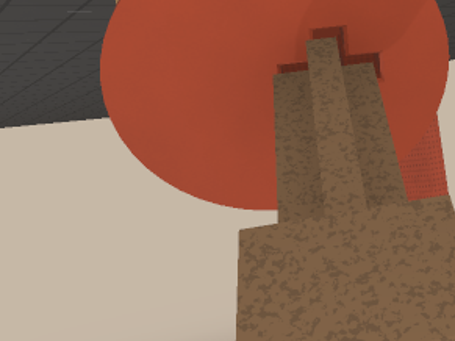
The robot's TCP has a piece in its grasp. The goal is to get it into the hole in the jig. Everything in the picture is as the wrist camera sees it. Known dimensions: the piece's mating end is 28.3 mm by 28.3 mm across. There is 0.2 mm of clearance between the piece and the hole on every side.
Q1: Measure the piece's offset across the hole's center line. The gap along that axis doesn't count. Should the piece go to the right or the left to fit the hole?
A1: It should go to the right.
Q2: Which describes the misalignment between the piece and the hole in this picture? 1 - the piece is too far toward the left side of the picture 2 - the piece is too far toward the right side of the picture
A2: 1
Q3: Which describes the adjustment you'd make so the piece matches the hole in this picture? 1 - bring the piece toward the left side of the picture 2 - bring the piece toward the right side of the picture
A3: 2
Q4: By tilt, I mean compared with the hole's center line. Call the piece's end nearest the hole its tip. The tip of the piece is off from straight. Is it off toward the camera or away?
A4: toward
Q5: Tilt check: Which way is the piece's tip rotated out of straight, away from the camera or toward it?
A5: The tip is rotated 3° toward the camera.
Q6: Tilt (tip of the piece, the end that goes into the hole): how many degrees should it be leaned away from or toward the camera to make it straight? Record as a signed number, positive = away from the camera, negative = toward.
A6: 3°
